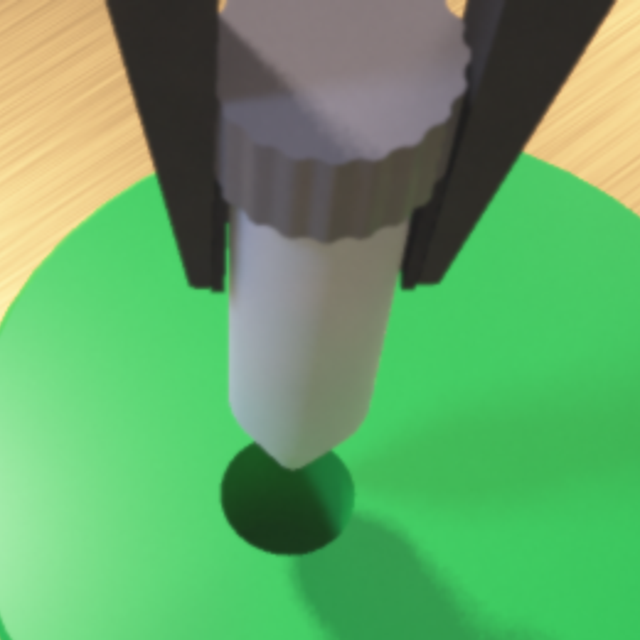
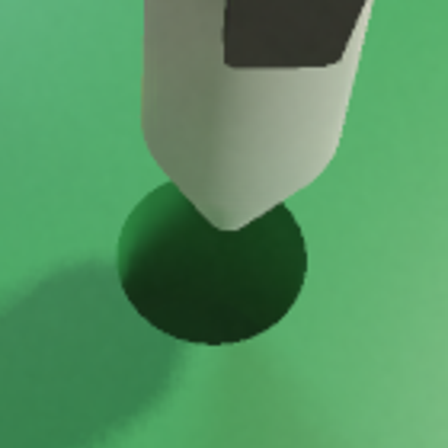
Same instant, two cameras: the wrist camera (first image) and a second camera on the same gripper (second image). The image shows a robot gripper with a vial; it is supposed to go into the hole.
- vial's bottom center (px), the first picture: (293, 454)
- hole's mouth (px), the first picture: (287, 494)
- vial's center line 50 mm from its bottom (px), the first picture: (321, 191)
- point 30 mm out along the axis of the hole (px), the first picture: (307, 375)
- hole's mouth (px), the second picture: (211, 257)
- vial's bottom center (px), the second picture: (228, 210)
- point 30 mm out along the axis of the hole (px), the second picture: (235, 90)
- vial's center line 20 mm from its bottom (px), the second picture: (245, 86)
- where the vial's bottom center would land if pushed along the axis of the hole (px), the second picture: (220, 257)
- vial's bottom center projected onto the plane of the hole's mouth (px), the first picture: (287, 488)
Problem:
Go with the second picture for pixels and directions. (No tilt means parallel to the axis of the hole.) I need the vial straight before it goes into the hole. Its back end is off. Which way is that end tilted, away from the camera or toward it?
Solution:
Away from the camera.
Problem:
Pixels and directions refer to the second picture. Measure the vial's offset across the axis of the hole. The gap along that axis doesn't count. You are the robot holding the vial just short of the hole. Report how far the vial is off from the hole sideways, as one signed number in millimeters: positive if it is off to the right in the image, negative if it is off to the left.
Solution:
+0.9 mm
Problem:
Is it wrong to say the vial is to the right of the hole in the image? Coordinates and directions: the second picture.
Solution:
No
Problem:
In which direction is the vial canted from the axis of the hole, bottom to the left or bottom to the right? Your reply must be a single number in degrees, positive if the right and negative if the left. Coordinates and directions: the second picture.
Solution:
0
